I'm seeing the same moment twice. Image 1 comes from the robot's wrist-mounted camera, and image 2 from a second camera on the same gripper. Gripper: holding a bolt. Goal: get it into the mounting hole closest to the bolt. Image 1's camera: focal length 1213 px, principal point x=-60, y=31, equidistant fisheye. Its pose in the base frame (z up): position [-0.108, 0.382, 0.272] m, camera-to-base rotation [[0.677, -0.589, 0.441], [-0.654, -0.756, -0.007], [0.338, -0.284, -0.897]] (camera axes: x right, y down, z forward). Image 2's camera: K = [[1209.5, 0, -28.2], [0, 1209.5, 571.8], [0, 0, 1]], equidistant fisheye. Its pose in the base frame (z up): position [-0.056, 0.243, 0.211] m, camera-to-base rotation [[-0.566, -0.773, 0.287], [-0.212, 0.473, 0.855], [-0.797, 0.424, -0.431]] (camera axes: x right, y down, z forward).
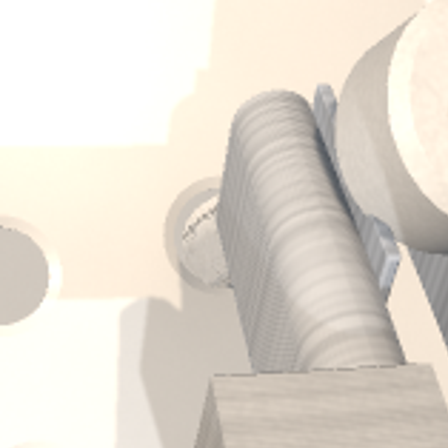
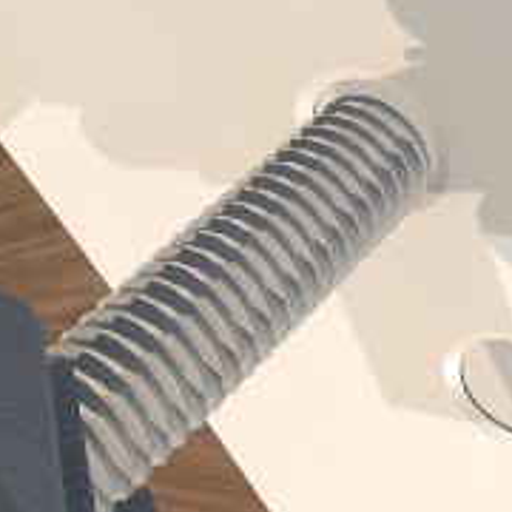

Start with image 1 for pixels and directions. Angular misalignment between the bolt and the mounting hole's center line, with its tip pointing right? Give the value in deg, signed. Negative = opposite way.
-3
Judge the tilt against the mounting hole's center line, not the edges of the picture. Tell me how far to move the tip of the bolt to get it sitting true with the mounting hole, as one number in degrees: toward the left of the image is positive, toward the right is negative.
-3°
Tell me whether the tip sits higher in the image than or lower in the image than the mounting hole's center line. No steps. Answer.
lower
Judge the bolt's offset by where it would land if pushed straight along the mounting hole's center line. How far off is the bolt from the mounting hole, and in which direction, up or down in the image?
2 mm down
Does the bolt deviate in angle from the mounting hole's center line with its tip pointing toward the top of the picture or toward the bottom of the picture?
down
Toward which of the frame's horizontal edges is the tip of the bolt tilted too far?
Toward the bottom edge
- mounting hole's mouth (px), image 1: x=222, y=235
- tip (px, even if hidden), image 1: x=224, y=244
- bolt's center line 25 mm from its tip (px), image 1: x=269, y=223
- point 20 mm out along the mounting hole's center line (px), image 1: x=250, y=224
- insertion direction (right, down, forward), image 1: [0.01, 0.24, 0.97]
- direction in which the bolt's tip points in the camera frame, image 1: [-0.05, 0.29, 0.95]
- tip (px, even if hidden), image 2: x=375, y=150
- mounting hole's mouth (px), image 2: x=370, y=143
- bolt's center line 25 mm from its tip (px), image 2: x=256, y=263
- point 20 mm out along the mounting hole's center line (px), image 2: x=290, y=236
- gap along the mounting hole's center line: 2 mm
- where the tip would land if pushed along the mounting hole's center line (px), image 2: x=382, y=142
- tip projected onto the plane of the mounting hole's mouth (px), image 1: x=222, y=245
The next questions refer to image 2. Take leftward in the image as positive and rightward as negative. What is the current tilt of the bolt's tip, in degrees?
-4°
